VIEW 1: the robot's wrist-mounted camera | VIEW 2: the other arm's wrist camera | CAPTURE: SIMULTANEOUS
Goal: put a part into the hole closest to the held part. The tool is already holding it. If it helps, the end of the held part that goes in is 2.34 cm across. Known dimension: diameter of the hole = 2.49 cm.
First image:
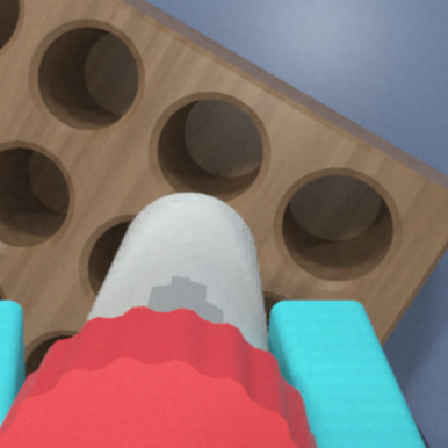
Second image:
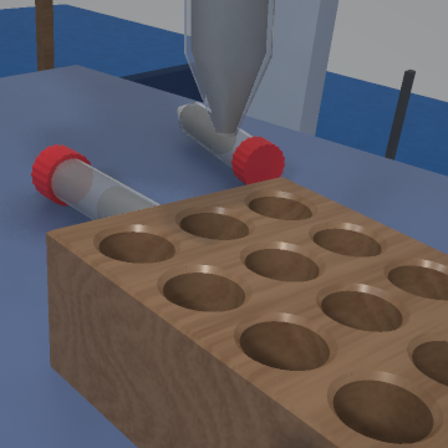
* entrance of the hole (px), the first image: [208, 152]
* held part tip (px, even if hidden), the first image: [192, 233]
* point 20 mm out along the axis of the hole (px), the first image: [198, 162]
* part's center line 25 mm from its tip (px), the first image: [187, 264]
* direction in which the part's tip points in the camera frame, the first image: [0.14, -0.11, 0.98]
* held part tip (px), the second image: [226, 134]
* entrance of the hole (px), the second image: [204, 287]
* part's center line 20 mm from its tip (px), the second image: [228, 58]
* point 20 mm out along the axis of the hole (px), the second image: [211, 225]
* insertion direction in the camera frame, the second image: [-0.11, 0.83, 0.54]
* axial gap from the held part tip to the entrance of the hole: 43 mm
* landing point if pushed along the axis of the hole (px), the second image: [211, 270]
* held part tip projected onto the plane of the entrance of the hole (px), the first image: [215, 200]
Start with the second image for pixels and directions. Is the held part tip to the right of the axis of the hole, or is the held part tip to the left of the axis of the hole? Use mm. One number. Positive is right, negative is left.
2
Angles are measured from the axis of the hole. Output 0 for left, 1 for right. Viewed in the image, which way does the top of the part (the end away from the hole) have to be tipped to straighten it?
1
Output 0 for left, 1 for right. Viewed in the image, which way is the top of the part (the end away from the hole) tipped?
0
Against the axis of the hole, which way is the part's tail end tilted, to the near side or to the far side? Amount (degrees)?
3 deg to the far side
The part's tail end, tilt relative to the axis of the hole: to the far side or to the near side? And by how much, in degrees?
3 deg to the far side
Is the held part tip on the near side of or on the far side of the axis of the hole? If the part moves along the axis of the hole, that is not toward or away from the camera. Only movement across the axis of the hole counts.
far side
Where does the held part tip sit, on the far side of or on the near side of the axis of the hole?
far side
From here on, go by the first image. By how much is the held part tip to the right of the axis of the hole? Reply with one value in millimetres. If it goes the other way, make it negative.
2
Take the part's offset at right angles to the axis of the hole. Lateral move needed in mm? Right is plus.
-2 mm
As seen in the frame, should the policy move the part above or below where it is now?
Above
